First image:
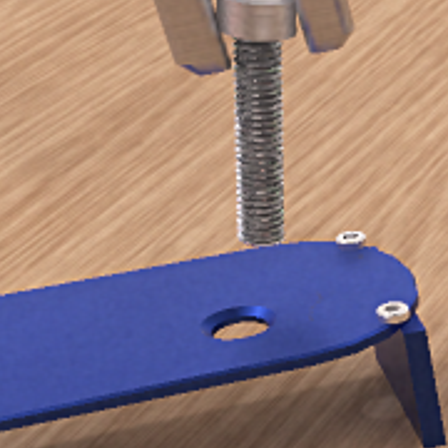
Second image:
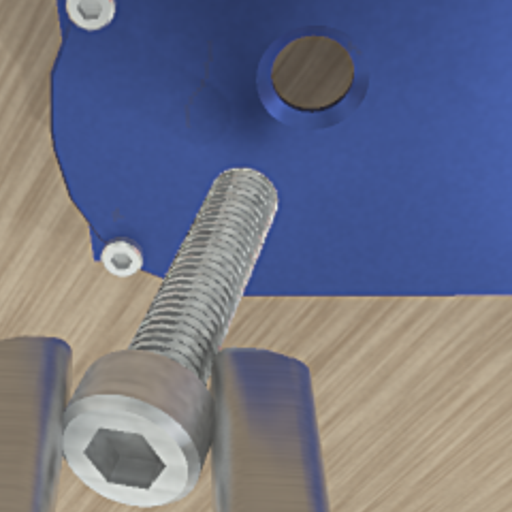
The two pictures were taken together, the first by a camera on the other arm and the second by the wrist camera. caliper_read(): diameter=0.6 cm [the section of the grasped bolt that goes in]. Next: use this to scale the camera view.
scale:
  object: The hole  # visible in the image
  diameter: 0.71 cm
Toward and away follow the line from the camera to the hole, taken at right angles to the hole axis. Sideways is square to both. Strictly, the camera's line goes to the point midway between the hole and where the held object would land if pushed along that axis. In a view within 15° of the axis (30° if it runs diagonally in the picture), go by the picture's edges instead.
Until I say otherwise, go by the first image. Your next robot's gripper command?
Tilt the grasped bolt's back end 10.5° to the left, pivoting on its tip. Move the grasped bolt 5.1 mm to the left and 7.4 mm toward the viewer. Then slide it straight in.
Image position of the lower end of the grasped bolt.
[261, 239]
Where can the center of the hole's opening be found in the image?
[238, 322]
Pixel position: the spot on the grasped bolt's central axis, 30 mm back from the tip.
[256, 9]
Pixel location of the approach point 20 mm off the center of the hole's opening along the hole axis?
[203, 176]
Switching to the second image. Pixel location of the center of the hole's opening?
[312, 79]
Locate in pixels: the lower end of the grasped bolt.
[244, 196]
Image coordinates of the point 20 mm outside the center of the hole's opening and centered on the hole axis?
[314, 198]
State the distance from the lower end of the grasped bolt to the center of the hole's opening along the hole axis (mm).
7.7 mm
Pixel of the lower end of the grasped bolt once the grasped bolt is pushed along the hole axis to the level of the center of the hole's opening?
[248, 153]
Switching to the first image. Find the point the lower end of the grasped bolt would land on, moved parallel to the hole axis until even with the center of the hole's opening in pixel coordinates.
[273, 292]
